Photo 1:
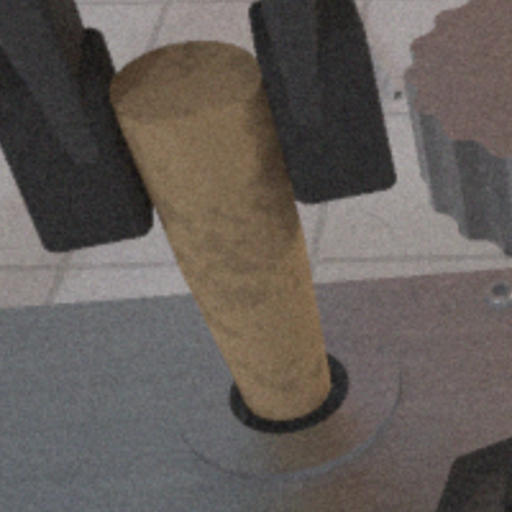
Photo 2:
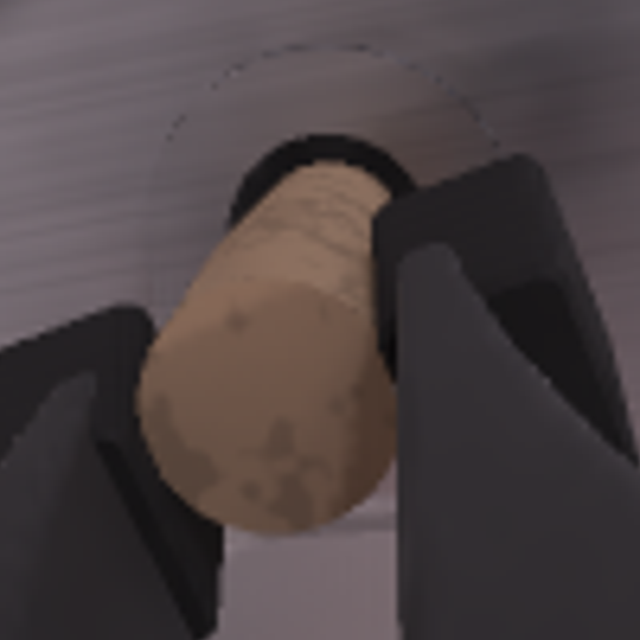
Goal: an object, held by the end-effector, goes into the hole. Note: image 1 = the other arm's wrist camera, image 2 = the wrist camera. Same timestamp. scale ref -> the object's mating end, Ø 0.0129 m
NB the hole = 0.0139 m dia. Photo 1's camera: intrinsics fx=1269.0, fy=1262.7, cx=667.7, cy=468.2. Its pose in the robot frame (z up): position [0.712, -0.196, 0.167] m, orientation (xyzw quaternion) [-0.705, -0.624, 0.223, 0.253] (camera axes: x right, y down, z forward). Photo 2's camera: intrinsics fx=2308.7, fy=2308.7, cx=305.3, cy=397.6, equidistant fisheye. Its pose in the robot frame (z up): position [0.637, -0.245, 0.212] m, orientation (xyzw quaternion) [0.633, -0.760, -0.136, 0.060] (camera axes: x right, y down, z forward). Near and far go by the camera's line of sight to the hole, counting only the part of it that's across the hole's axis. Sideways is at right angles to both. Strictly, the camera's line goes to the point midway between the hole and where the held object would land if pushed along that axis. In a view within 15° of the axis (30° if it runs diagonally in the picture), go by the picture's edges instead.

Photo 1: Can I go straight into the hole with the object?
Yes. It's lined up and straight, so slide it straight in.
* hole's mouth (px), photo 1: (289, 389)
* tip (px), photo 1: (287, 388)
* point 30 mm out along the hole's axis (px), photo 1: (219, 182)
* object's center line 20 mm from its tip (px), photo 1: (244, 258)
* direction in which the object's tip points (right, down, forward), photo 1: [-0.01, 0.64, 0.77]
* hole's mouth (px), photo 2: (328, 233)
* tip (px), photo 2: (330, 233)
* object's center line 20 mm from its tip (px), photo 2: (305, 305)
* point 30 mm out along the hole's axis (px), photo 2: (290, 348)
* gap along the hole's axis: 0.2 mm
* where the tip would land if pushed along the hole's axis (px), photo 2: (330, 233)
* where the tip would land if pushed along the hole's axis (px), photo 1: (288, 389)
